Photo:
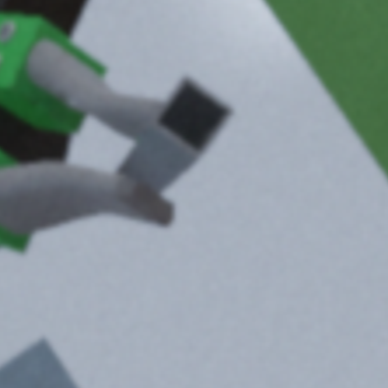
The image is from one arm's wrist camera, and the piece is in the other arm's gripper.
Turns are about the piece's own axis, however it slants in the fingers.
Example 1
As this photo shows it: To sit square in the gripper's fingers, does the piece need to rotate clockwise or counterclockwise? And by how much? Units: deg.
counterclockwise, 12°
